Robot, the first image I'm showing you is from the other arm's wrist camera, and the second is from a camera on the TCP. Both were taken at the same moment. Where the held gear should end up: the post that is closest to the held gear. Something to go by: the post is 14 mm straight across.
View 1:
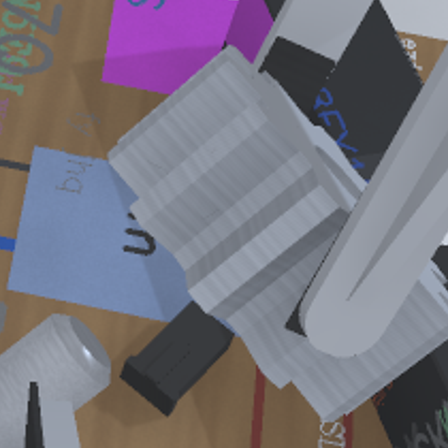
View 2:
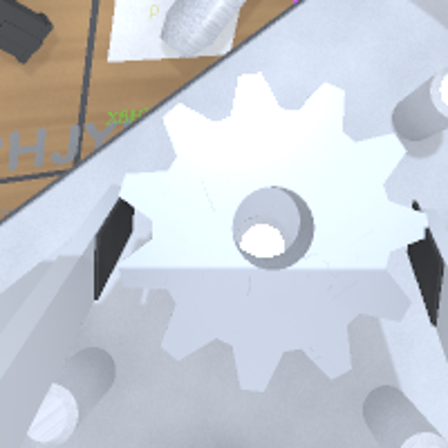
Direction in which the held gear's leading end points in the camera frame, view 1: [-0.71, 0.64, 0.29]
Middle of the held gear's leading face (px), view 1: (227, 277)
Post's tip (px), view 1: (90, 341)
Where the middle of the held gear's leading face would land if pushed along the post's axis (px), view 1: (113, 364)
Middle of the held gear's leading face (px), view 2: (265, 221)
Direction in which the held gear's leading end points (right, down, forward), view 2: [-0.07, 0.13, 0.99]
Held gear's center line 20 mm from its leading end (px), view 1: (330, 194)
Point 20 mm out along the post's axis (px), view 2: (264, 249)
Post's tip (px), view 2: (262, 246)
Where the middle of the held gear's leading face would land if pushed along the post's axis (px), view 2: (262, 221)

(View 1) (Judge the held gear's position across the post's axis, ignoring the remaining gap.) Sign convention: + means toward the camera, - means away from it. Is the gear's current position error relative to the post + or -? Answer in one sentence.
The error is -.

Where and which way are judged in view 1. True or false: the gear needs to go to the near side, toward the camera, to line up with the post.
True

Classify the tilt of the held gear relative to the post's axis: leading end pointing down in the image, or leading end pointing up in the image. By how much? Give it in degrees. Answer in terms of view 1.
Down, 1°
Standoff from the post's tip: 22.6 mm

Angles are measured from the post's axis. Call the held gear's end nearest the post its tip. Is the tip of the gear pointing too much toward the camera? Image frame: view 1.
No

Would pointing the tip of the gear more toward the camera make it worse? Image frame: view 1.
No
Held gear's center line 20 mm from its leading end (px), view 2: (272, 226)

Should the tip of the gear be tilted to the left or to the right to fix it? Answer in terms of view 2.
The tip should be tilted to the right.

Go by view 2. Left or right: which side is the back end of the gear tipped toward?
Right

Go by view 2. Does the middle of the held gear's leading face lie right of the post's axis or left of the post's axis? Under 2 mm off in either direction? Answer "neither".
neither
